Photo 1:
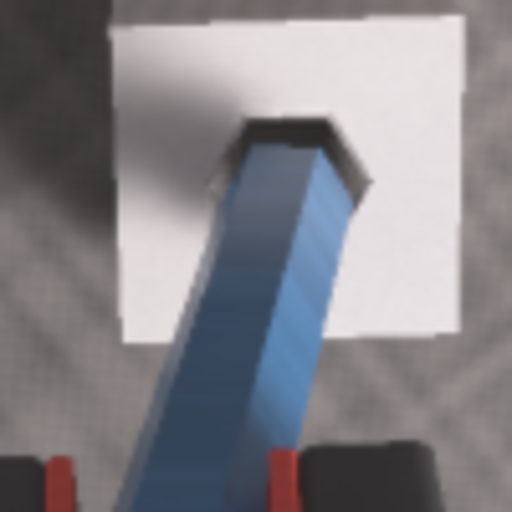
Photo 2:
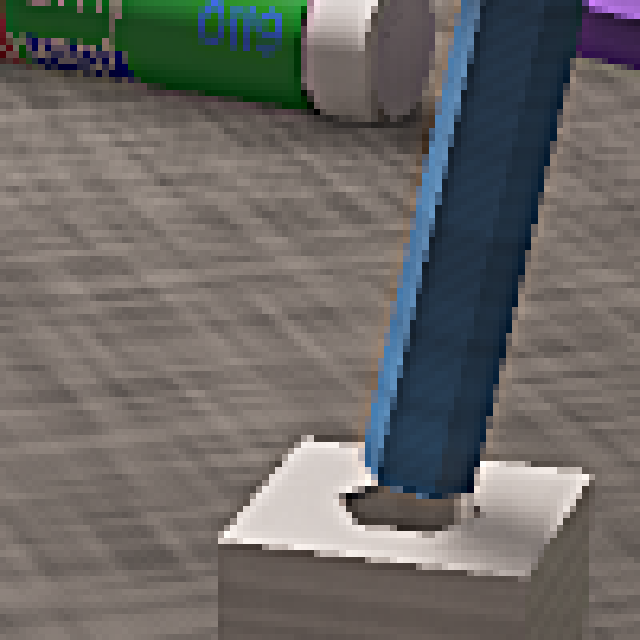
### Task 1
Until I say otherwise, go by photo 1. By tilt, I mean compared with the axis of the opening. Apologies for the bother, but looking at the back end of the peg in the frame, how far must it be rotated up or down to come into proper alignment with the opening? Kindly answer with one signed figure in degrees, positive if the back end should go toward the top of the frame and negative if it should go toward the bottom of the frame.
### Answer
+8°

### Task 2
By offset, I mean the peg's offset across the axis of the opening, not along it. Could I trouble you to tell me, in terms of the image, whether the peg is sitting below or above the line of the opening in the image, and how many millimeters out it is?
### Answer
Below, 0.6 mm

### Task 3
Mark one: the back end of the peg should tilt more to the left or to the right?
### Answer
right

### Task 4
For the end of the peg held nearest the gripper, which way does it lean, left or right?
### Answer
left

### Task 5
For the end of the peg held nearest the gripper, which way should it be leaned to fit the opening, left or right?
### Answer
right
